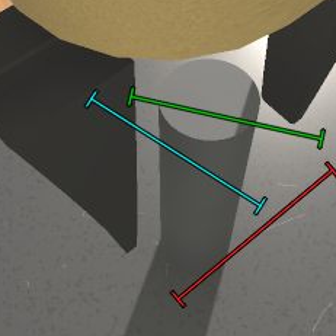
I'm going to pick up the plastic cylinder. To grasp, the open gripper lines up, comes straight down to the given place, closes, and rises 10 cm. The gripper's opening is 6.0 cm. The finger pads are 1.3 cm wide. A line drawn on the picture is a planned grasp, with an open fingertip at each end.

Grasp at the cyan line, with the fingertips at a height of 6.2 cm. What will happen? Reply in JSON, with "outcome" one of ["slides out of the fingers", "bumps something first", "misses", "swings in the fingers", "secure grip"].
{"outcome": "secure grip"}
